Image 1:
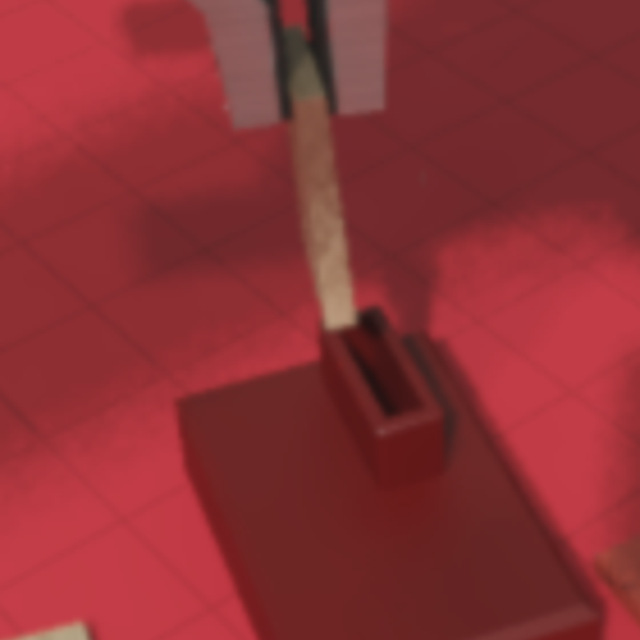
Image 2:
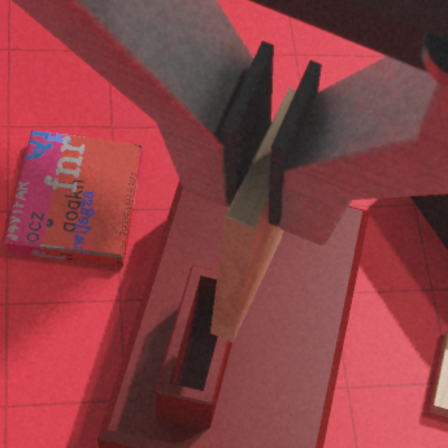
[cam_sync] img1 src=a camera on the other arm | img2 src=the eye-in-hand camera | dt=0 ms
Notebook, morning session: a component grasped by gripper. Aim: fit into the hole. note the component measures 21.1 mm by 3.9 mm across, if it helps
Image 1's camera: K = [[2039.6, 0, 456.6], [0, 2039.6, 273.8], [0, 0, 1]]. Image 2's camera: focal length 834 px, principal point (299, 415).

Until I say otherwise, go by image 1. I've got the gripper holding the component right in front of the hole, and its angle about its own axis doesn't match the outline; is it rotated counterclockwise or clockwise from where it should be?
It's rotated 10° clockwise from where it should be.
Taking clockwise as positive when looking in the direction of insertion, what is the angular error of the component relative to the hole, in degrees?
10°
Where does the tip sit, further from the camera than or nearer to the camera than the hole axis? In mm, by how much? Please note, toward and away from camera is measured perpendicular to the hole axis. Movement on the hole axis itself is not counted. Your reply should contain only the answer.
2.8 mm nearer
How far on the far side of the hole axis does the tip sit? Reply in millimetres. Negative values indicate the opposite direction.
-2.8
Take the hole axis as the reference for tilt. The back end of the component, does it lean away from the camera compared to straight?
Yes
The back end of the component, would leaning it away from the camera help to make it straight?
No
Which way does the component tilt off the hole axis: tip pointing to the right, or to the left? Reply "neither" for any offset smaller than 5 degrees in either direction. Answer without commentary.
neither
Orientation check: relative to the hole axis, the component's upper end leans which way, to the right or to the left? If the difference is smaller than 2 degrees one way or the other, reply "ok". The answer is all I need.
left
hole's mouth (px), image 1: (378, 364)
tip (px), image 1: (330, 285)
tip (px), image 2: (246, 285)
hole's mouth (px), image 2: (201, 331)
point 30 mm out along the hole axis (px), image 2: (208, 238)
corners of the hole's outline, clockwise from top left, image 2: (200, 275), (232, 283), (203, 391), (169, 383)
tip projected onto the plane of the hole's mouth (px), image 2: (238, 336)
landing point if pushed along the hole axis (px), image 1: (337, 380)
